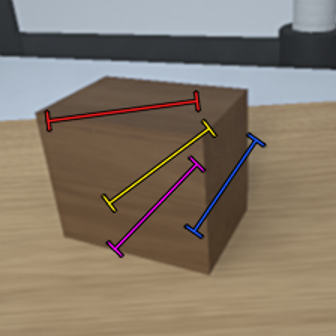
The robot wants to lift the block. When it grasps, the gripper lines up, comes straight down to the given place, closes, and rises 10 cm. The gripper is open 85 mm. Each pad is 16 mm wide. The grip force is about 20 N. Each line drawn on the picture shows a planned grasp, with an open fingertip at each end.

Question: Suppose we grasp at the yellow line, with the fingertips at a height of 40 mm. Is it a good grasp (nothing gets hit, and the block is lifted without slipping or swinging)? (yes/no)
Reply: yes
